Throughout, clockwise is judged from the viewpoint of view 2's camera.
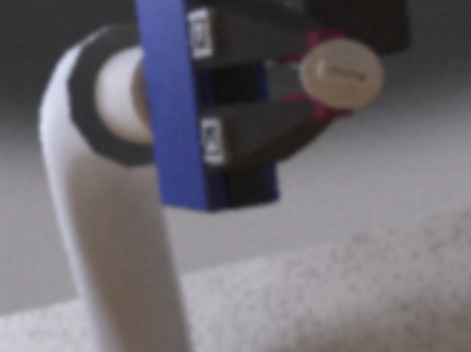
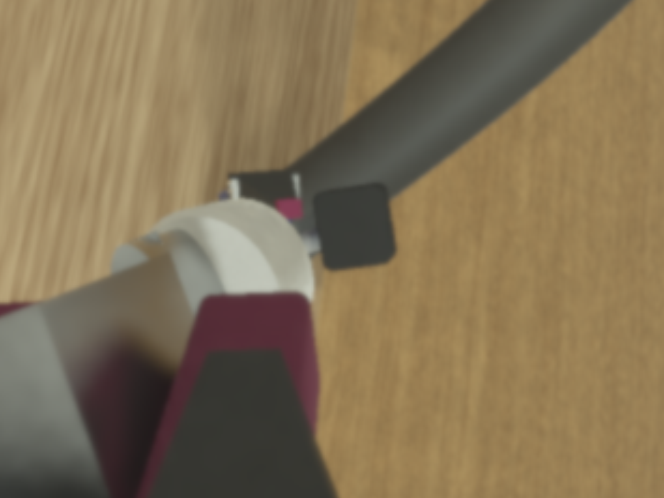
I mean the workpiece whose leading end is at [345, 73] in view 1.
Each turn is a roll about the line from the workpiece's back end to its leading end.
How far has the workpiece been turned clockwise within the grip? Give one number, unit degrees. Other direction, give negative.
-18.5

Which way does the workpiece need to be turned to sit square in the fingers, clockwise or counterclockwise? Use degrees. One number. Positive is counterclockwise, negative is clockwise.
-18.5
